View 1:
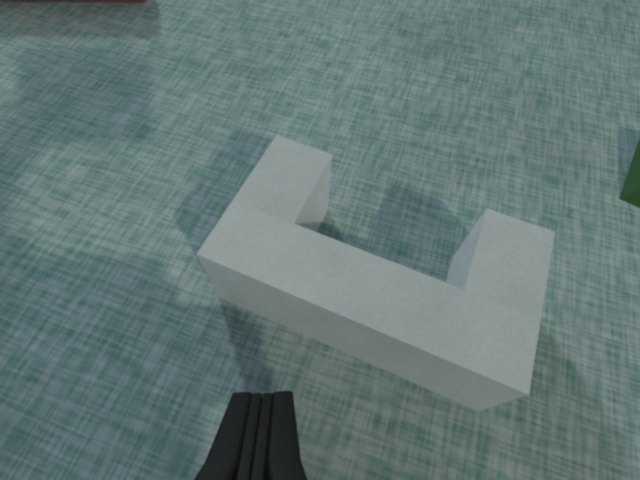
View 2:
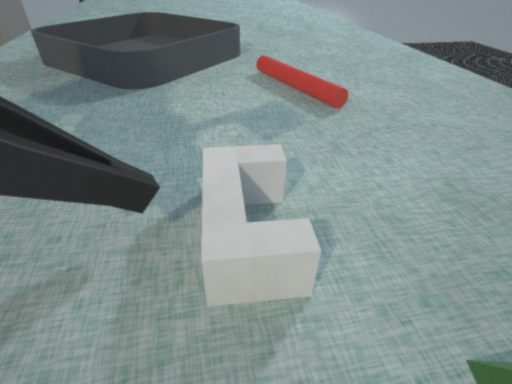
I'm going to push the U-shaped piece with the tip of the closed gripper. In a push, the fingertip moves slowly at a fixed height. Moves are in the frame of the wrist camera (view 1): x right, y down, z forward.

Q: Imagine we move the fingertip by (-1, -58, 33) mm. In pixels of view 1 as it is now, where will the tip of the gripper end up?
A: (276, 191)

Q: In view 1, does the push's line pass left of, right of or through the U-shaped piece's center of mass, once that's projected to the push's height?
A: Left of it

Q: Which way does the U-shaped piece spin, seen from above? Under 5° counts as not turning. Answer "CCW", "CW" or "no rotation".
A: CW
